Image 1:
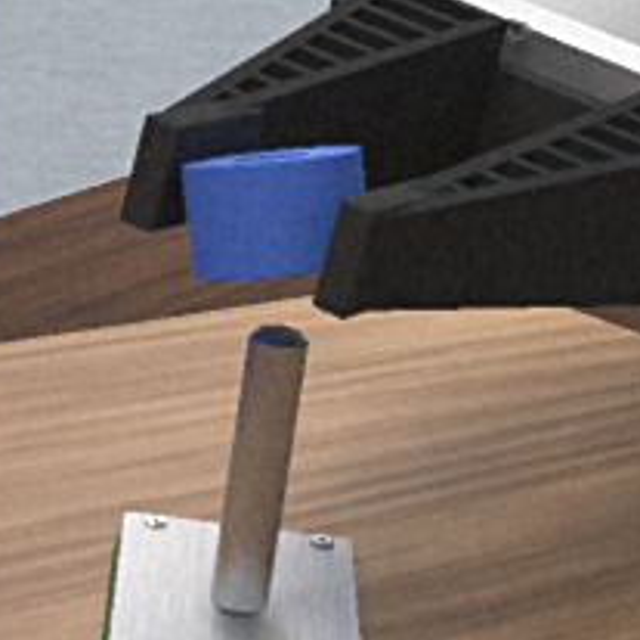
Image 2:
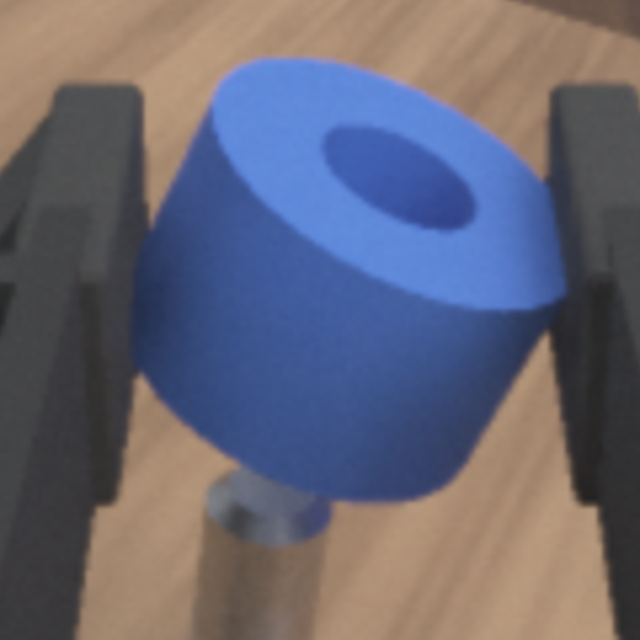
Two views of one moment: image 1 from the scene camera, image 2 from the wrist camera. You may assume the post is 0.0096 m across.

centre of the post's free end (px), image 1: x=280, y=330
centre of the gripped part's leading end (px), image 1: x=283, y=268
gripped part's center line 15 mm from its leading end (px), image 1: x=273, y=174
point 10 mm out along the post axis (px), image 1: x=289, y=270
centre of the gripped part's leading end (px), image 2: x=297, y=367
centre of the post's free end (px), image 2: x=271, y=487
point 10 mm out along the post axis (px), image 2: x=287, y=377
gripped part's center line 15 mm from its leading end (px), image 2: x=383, y=207
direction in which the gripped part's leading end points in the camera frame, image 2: [-0.41, 0.81, 0.41]
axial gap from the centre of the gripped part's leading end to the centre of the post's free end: 10.3 mm
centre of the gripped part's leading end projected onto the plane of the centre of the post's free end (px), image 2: x=281, y=480
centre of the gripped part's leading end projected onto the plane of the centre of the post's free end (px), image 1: x=273, y=330

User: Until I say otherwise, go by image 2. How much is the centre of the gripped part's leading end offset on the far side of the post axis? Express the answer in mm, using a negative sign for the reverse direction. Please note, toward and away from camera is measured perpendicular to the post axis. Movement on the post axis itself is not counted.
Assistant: 0.9

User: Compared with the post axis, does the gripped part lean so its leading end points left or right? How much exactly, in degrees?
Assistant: left, 17.1 degrees
